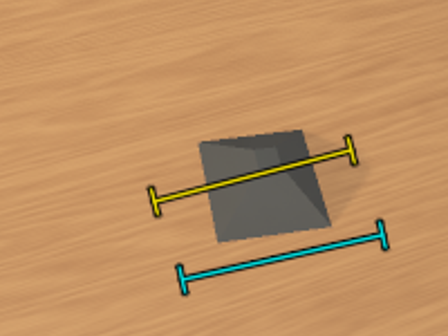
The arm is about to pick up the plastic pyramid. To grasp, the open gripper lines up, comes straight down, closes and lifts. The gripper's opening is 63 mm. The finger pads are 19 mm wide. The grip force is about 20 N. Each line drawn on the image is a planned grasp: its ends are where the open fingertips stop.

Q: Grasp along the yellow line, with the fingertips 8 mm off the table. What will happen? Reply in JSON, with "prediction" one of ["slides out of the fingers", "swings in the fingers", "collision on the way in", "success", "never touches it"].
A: {"prediction": "slides out of the fingers"}
